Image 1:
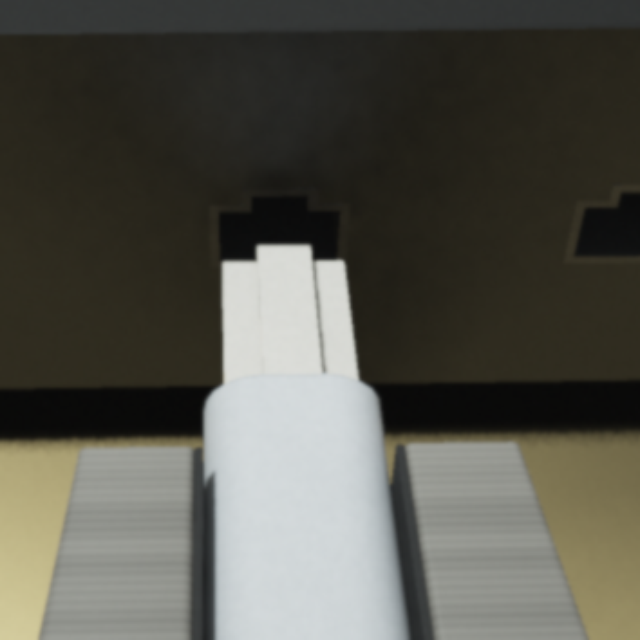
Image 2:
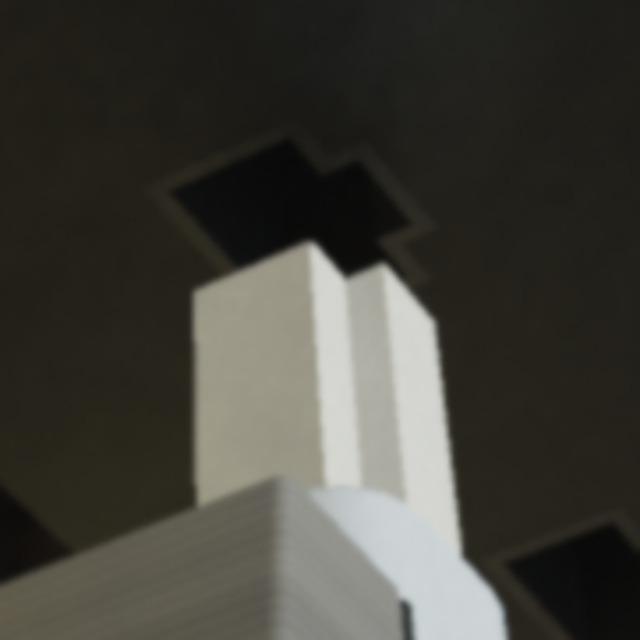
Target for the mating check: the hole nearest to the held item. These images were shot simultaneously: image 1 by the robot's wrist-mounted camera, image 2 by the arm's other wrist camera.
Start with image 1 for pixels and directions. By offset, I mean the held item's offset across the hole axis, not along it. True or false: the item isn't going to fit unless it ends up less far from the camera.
False
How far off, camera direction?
1.0 mm too close to the camera.
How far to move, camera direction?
1.0 mm away from the camera.
